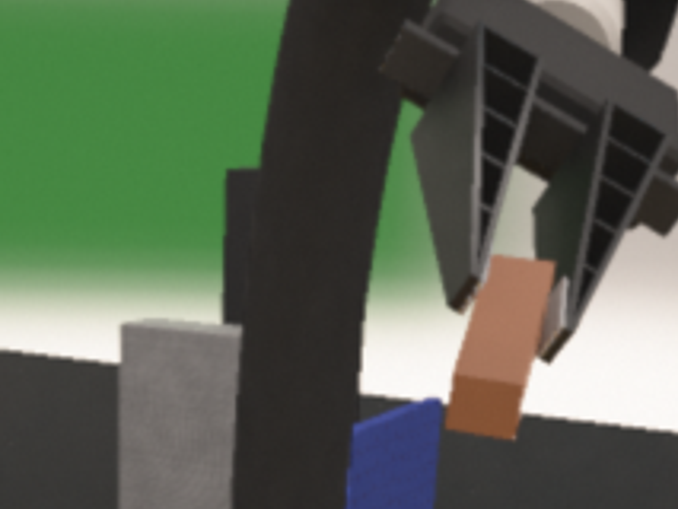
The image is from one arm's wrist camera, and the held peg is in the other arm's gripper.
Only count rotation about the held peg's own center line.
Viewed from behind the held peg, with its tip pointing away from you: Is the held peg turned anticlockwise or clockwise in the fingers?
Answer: clockwise
